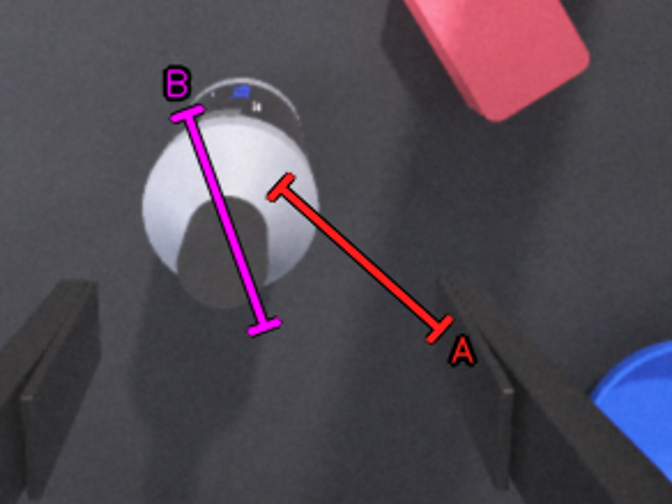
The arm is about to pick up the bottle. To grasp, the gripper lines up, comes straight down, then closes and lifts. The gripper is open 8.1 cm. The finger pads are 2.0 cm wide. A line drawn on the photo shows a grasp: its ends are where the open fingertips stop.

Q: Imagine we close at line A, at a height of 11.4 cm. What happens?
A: A finger hits the bottle on the way in.
